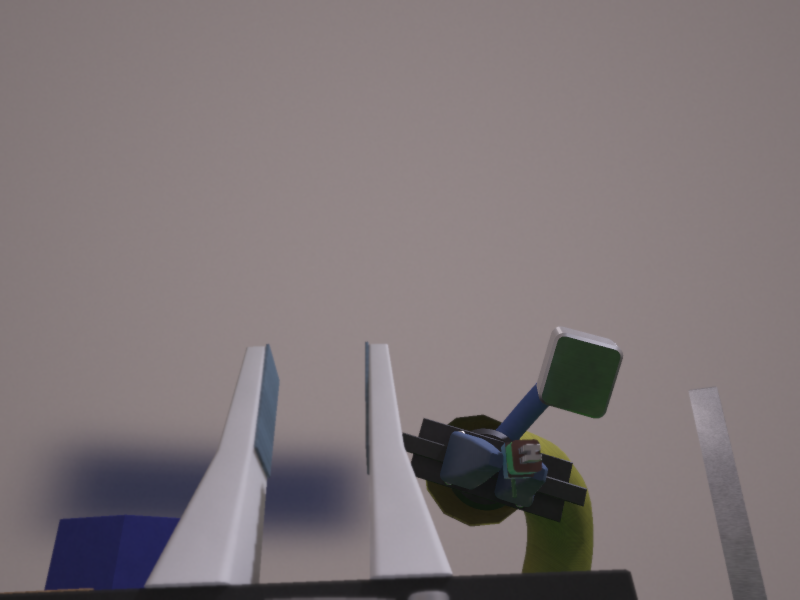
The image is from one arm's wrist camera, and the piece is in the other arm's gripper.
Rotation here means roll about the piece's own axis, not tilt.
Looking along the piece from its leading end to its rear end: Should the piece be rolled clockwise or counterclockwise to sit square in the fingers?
Clockwise
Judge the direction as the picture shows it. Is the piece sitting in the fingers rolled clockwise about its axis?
No
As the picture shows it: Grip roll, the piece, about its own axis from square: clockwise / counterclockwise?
Counterclockwise
